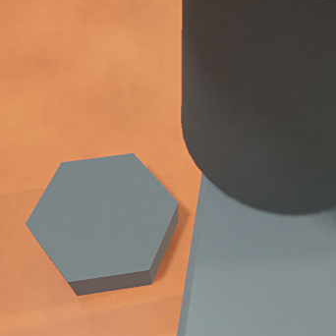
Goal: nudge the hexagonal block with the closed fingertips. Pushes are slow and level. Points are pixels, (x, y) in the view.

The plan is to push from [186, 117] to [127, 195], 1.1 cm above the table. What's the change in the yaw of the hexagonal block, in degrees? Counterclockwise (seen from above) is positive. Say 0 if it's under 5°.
0
